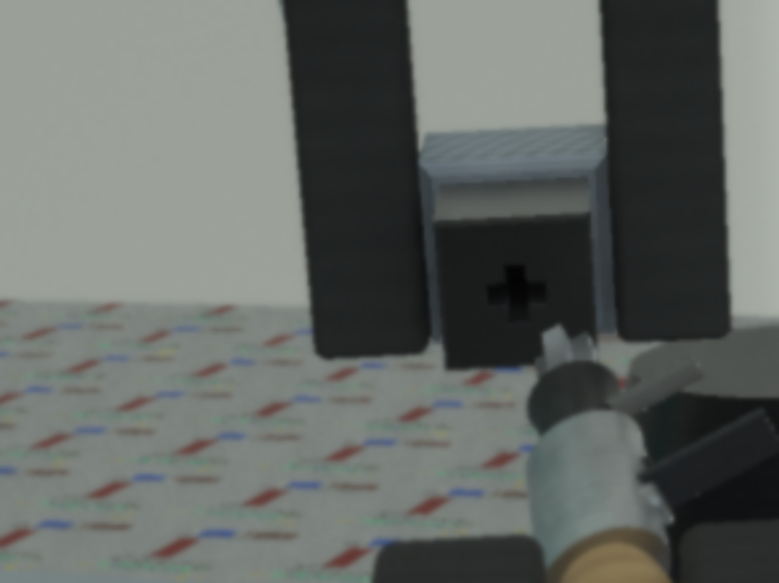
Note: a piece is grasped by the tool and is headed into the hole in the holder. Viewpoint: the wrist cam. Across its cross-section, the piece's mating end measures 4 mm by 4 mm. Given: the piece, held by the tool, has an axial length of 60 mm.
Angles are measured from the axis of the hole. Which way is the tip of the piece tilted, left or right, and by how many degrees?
Left, 2.7 degrees
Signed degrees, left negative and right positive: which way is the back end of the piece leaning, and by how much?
+2.7°
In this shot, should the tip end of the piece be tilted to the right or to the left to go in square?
It should be tilted to the right.
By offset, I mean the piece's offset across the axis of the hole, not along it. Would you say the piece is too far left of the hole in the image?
No
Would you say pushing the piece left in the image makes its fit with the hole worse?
No
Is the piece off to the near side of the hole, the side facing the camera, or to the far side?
far
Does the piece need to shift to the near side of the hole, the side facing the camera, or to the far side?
near
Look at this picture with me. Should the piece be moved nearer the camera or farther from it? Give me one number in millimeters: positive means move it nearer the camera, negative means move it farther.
+0.7 mm
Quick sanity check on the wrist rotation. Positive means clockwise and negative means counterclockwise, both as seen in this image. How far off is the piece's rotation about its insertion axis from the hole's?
-25.4°
